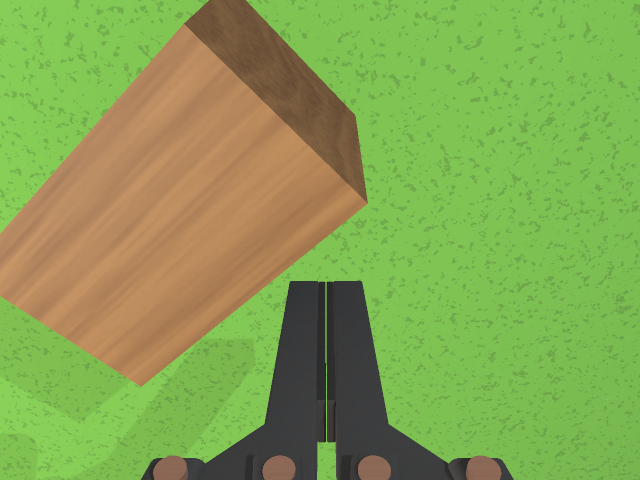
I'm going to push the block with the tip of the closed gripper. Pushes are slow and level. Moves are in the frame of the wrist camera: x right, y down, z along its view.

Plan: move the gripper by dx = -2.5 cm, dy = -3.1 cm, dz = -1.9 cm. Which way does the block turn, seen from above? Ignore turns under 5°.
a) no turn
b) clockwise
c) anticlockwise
c

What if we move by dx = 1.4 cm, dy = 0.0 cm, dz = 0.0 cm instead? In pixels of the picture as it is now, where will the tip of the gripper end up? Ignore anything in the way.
(388, 300)
